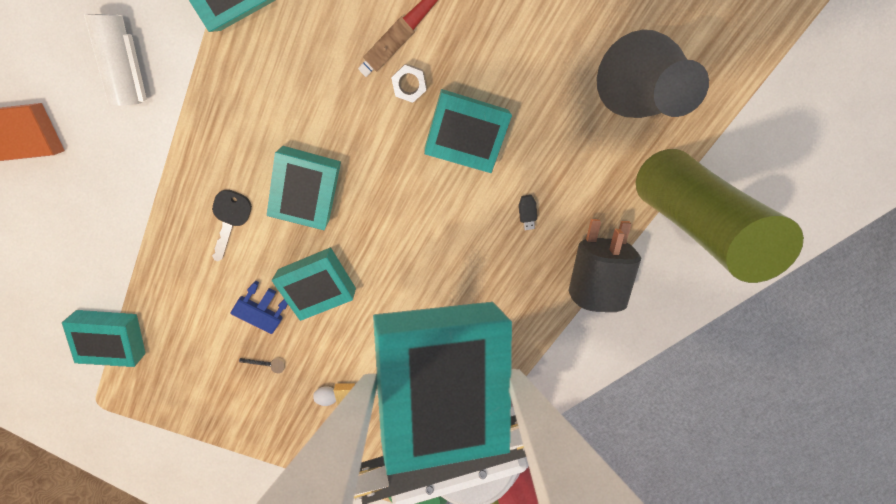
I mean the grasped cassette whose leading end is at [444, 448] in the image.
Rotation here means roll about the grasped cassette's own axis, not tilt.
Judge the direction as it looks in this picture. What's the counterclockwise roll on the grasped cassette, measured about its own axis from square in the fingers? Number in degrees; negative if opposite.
12

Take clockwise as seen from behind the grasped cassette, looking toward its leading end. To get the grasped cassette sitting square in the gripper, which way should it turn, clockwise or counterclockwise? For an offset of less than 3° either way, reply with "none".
clockwise

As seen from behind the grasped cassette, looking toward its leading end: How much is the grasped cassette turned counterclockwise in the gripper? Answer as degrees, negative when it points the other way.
12
